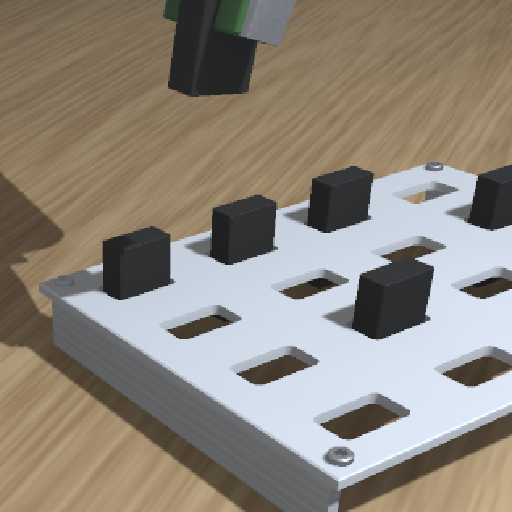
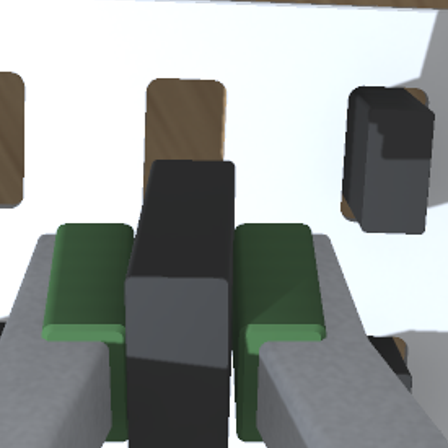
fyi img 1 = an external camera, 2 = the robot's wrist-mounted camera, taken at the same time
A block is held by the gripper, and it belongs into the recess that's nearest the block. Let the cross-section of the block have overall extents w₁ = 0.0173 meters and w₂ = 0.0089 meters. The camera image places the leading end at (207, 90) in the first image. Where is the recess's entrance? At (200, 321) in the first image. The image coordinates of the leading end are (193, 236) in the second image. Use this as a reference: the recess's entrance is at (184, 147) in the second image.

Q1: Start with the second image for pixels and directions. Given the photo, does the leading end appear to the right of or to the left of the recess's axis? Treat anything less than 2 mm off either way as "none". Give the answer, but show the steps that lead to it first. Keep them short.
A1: Leading end at (193, 236), recess at (184, 147)
Gap along the axis ≈ 55.9 mm
Pushed straight in, it lands at (190, 149)
Its miss has a component of 6.4 px to the right
Scale that way ≈ 6.83 px/mm
Offset = 6.4 / 6.83 = 0.9 mm
Answer: none

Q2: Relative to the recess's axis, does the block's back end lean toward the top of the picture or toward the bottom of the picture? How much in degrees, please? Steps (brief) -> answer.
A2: Leading end at (193, 236)
30 mm back along its center line: (178, 358)
If it were straight, that would be at (195, 314)
The difference has a component of 45.2 px toward the bottom of the picture
At about 10.96 px/mm, that's 45.2 / 10.96 = 4.1 mm
Its back end leans asin(4.1 / 30) = 8° that way, so its leading end points toward the top of the picture
Answer: Down, 8°
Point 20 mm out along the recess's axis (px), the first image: (203, 247)
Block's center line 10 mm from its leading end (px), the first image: (216, 40)
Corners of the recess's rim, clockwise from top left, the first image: (155, 324), (216, 303), (244, 319), (182, 341)
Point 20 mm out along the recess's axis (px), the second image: (184, 172)
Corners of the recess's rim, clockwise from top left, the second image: (146, 77), (227, 80), (221, 216), (142, 213)
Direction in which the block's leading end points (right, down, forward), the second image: [0.05, -0.38, 0.92]
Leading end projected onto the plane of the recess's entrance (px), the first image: (198, 320)

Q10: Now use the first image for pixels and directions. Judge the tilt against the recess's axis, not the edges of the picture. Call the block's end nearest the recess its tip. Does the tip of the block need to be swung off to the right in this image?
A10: Yes.

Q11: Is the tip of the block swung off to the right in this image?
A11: No.
